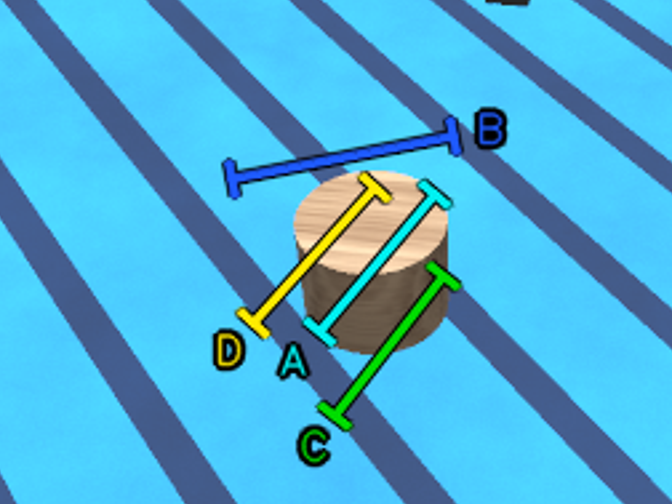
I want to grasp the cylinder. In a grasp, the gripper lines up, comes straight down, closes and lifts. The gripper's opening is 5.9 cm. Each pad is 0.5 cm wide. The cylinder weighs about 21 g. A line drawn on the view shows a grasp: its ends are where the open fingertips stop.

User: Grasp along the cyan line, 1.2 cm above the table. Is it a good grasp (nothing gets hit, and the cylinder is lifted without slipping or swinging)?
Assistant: Yes
